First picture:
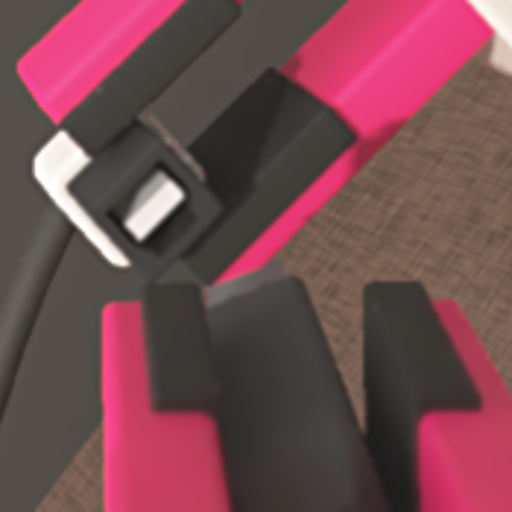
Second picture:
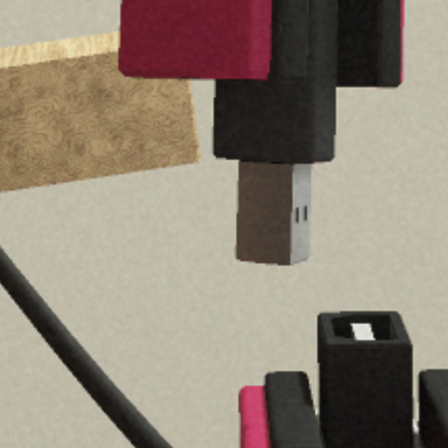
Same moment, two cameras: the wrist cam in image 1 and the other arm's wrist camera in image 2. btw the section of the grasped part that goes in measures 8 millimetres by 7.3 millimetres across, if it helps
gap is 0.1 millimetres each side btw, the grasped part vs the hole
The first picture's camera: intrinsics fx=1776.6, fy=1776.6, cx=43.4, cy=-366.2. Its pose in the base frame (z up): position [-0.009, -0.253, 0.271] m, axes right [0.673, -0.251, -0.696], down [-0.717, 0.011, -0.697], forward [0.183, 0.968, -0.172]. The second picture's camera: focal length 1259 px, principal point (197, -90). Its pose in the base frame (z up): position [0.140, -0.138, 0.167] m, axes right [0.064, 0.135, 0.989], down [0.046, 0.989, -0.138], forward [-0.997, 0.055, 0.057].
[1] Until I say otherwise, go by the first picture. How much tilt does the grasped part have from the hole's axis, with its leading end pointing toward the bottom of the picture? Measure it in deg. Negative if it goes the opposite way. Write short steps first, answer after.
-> Leading end at (256, 306)
30 mm back along its center line: (294, 444)
If it were straight, that would be at (359, 407)
The difference has a component of 35.9 px toward the bottom of the picture
At about 12.48 px/mm, that's 35.9 / 12.48 = 2.9 mm
Its rear end leans asin(2.9 / 30) = 6° that way, so its leading end points toward the top of the picture
Answer: -6
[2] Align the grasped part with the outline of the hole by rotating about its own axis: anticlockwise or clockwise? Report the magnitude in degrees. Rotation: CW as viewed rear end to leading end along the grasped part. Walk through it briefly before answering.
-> Across its leading end, its midline runs from (219, 321) to (294, 292)
Matched to the hole, that would run from (227, 333) to (286, 279)
So it's rolled about 21° clockwise
Answer: anticlockwise, 21°
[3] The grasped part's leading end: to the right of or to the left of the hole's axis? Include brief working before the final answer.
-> Leading end at (256, 306), hole at (156, 211)
Gap along the axis ≈ 8.7 mm
Pushed straight in, it lands at (233, 283)
Its miss has a component of 76.0 px to the right
Scale that way ≈ 9.31 px/mm
Offset = 76.0 / 9.31 = 8.2 mm
Answer: right
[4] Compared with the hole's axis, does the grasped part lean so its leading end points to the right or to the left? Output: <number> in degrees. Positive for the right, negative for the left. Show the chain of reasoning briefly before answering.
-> Leading end at (256, 306)
30 mm back along its center line: (294, 444)
If it were straight, that would be at (359, 407)
The difference has a component of 63.9 px to the left
At about 11.56 px/mm, that's 63.9 / 11.56 = 5.5 mm
Its rear end leans asin(5.5 / 30) = 11° that way, so its leading end points to the right
Answer: 11
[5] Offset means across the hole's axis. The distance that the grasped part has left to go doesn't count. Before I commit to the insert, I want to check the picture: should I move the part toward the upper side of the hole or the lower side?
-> Move it toward the upper side in the picture.
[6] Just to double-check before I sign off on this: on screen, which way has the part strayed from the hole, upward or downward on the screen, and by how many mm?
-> Downward, 7.6 mm
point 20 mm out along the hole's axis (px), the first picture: (206, 260)
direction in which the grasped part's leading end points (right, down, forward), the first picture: [0.02, 0.00, 1.00]
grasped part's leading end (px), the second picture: (271, 260)
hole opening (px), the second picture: (363, 326)
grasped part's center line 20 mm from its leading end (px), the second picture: (276, 94)
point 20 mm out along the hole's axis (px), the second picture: (361, 165)
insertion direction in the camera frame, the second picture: [0.02, 1.00, 0.05]
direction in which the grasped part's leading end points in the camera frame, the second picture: [-0.04, 0.99, -0.15]
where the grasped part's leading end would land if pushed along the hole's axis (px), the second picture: (272, 330)
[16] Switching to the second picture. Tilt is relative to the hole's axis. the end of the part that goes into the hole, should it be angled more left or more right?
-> right
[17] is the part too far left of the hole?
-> yes
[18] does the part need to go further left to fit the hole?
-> no
